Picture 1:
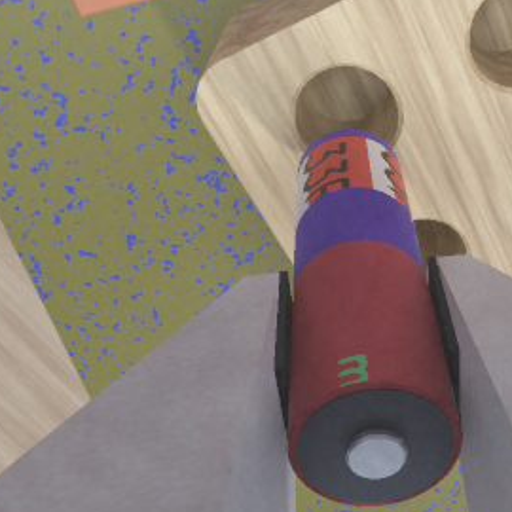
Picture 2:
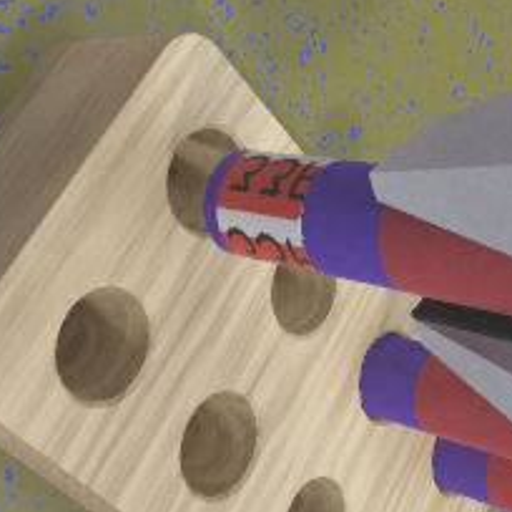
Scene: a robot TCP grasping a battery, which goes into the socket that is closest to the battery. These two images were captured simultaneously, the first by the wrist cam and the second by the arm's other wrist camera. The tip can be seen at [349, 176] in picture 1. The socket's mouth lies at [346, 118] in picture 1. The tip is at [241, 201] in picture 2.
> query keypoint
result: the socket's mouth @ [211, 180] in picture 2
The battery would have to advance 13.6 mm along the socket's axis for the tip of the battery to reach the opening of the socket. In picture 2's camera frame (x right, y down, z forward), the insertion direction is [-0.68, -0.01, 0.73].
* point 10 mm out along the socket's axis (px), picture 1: [347, 139]
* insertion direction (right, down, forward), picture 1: [-0.06, -0.53, 0.85]
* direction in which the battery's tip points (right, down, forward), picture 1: [-0.09, -0.53, 0.84]
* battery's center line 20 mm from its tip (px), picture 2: [327, 215]
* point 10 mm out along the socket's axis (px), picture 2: [247, 184]
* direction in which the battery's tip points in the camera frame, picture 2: [-0.69, -0.04, 0.73]
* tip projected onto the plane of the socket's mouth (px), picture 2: [190, 195]
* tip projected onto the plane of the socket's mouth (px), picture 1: [348, 145]

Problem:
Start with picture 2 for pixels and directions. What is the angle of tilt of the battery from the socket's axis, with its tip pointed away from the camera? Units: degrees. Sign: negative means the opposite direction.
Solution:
-0.8

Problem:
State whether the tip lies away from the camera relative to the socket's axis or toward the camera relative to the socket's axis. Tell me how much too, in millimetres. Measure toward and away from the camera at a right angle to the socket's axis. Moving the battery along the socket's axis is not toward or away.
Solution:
4 mm toward

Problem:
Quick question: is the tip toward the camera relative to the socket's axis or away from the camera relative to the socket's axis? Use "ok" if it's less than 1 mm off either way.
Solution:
toward

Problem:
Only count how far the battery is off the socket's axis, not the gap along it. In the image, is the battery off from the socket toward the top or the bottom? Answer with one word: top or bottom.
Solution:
bottom

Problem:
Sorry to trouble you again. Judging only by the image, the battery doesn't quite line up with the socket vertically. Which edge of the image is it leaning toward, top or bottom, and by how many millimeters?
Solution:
Bottom, 3 mm

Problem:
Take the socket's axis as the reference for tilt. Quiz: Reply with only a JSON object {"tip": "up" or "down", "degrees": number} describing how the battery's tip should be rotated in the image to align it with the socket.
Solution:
{"tip": "down", "degrees": 1.5}

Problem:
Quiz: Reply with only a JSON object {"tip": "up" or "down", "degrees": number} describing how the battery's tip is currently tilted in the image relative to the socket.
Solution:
{"tip": "up", "degrees": 1.5}
